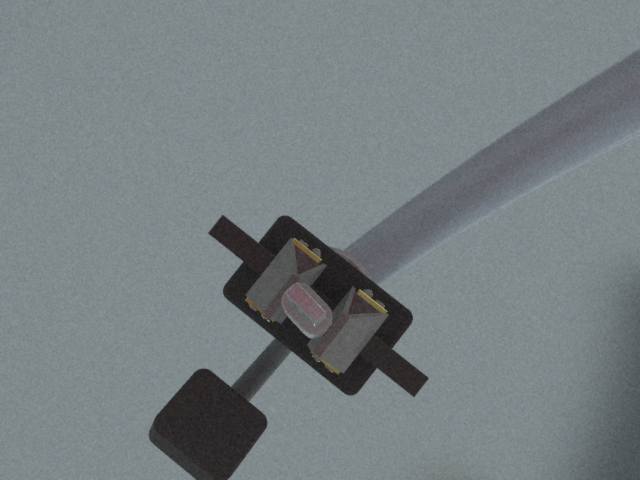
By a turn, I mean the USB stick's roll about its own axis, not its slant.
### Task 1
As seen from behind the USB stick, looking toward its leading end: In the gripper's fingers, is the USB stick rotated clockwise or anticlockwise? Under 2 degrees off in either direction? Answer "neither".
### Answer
Anticlockwise

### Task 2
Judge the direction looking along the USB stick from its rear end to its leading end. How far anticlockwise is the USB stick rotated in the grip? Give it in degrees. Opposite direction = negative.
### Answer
8

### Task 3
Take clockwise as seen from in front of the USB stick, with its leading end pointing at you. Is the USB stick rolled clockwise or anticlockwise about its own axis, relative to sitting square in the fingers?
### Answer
Clockwise

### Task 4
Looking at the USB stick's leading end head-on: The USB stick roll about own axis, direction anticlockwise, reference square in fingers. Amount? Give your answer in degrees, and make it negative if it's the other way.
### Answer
-8
